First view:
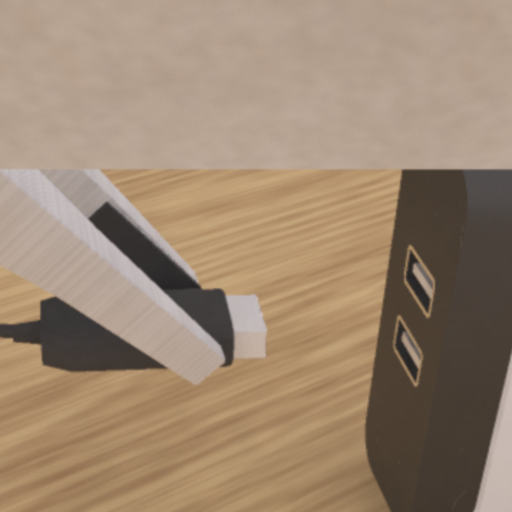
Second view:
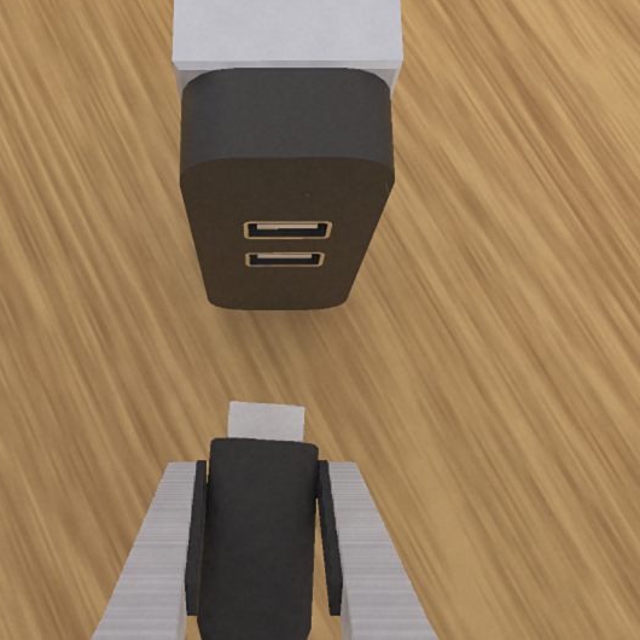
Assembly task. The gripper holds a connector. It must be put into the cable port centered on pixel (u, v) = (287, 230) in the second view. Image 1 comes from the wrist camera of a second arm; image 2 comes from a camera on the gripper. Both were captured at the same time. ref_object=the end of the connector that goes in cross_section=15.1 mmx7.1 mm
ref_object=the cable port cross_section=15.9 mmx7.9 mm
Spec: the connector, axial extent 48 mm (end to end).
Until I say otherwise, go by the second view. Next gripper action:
Swing the connector's rear end 4 degrees to the right, pivoting on its tip. Shift the connector 4.4 mm to the right and 11.3 mm nearer to the camera. Then push it straight in.
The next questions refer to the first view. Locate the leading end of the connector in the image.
(260, 325)
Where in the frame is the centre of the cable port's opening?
(419, 281)
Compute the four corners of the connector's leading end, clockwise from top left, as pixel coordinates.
(256, 294), (267, 330), (265, 358), (254, 321)
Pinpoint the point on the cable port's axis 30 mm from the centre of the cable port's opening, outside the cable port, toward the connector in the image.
(285, 288)
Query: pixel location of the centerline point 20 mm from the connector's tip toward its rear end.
(170, 328)
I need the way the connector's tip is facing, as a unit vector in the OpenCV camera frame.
[0.99, -0.05, 0.16]
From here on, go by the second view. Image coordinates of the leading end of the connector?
(266, 405)
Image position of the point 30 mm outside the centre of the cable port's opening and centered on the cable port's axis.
(289, 377)
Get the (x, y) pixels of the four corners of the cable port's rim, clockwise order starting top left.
(247, 223), (328, 222), (325, 237), (248, 237)
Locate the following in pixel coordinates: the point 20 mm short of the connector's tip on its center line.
(260, 506)
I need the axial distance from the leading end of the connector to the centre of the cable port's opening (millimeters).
33.8
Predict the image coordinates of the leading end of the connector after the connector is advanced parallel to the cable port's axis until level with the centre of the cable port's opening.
(266, 249)
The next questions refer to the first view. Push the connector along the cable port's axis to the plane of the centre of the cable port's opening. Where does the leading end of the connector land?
(405, 316)
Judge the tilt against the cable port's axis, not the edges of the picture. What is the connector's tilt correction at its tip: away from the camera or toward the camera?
The tip needs 3° away from the camera.
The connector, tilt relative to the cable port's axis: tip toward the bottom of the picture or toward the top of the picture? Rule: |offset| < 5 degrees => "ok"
ok
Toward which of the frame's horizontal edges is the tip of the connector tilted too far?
Toward the bottom edge
